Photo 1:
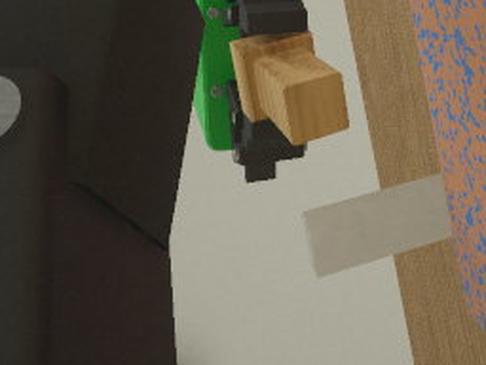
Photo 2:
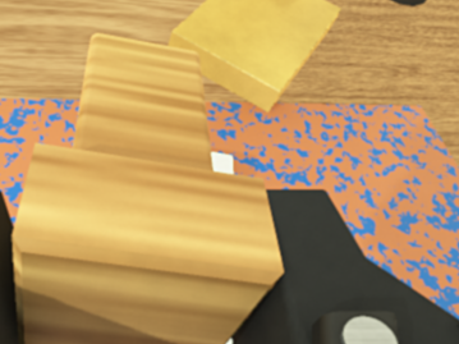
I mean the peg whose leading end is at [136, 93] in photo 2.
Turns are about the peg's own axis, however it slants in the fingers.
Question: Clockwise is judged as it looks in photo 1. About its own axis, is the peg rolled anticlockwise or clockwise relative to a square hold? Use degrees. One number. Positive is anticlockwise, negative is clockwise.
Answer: +9
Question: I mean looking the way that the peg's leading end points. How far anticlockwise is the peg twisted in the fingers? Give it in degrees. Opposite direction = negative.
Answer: -9
